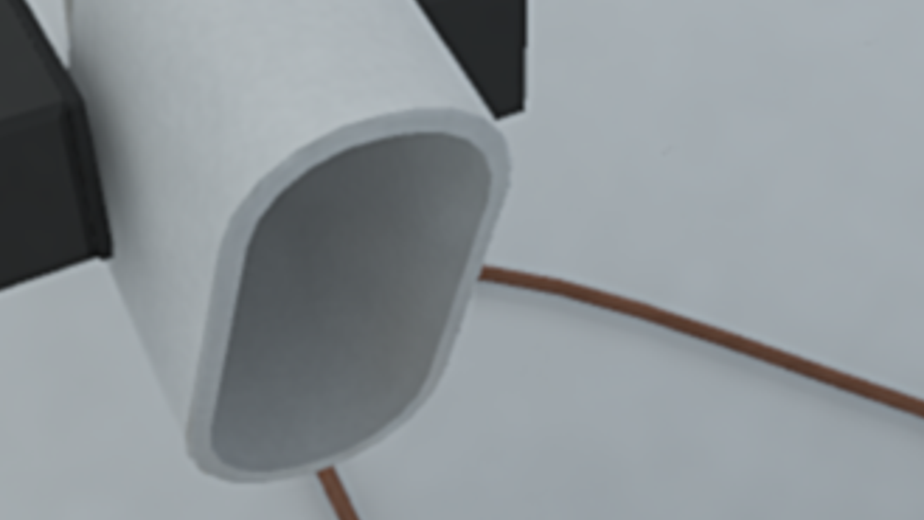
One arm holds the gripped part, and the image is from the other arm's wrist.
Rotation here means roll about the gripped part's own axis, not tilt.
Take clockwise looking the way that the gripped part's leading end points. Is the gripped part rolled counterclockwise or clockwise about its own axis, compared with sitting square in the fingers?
Counterclockwise
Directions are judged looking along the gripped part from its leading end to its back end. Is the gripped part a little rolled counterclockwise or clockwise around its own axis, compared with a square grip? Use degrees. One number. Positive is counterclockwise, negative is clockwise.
-10
